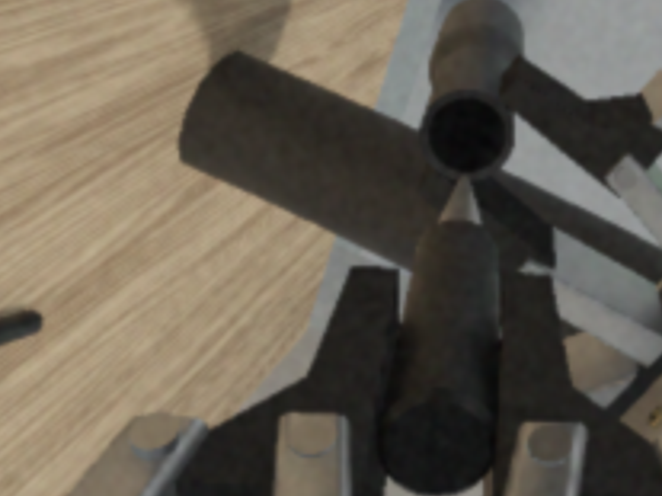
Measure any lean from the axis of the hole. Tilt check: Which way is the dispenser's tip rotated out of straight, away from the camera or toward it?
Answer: The tip is rotated 2° away from the camera.
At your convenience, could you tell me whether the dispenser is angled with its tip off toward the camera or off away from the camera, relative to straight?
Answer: Away
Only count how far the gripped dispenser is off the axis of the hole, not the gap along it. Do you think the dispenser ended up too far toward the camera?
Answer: No
